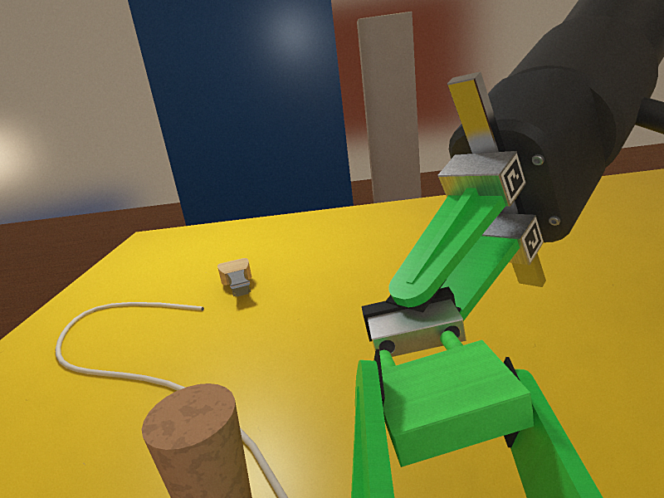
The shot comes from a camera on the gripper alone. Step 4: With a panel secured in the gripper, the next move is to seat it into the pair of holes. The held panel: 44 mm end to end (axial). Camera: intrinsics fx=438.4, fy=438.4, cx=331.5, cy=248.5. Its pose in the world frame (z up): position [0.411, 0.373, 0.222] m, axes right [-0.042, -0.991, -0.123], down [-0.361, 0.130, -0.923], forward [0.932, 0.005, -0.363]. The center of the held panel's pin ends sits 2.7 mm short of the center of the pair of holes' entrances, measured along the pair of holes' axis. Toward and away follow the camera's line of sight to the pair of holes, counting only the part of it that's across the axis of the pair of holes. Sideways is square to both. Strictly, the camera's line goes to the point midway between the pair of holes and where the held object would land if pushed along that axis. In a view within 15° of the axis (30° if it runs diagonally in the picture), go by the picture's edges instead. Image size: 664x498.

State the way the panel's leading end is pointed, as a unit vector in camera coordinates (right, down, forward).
[-0.12, -0.30, 0.95]
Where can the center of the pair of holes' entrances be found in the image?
[419, 340]
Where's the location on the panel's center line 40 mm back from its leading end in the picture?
[459, 421]
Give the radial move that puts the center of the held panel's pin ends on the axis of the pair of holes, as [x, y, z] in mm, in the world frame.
[0.0, -2.2, 0.5]
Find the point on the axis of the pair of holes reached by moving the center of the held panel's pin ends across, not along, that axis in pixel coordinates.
[421, 344]
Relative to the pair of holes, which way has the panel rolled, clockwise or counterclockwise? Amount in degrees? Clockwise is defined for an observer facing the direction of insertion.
Counterclockwise, 0.8°
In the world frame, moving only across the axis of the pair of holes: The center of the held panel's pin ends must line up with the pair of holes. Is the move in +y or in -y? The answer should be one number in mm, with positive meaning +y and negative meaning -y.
-2
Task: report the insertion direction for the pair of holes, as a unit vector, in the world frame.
[1.00, -0.02, -0.03]
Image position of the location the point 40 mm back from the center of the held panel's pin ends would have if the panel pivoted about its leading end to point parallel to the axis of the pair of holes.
[444, 427]
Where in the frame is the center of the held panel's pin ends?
[414, 346]
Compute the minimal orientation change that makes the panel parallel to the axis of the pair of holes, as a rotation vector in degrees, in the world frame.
[0, -1, -6]
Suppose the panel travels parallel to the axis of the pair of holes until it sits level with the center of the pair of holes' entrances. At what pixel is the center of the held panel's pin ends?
[413, 342]
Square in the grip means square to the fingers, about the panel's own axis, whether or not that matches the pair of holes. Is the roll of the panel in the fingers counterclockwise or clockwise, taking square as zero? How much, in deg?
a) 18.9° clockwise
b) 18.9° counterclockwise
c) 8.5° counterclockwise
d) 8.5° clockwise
b
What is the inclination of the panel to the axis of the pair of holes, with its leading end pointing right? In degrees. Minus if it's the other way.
-6.3
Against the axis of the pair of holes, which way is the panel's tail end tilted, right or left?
Right
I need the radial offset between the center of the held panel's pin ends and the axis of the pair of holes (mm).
2 mm
